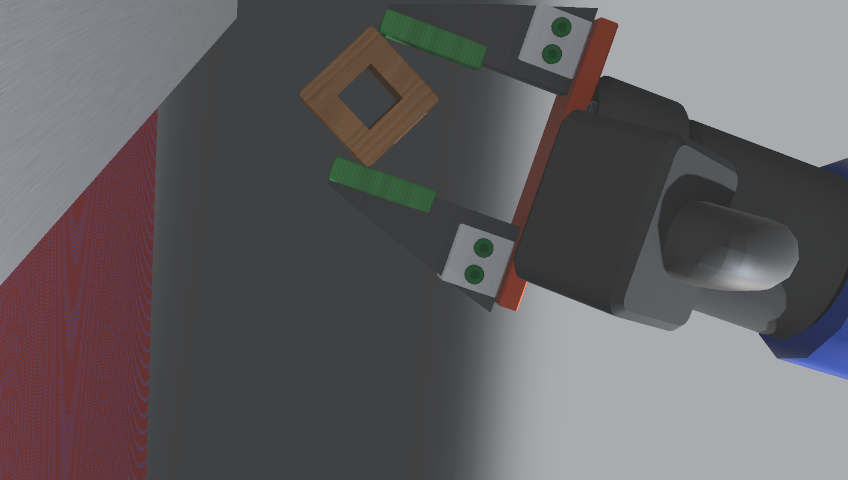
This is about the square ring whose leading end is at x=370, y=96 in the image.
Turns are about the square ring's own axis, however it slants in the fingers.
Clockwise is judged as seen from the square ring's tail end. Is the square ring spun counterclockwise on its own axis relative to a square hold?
yes
